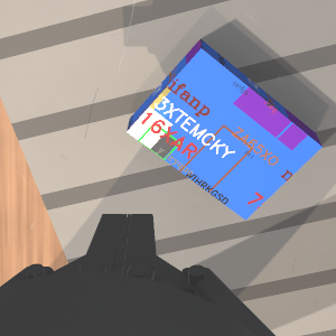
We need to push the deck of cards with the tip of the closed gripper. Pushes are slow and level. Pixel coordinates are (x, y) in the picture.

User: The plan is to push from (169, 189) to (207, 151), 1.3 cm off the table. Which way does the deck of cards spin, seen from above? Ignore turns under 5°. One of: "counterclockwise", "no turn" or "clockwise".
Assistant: no turn
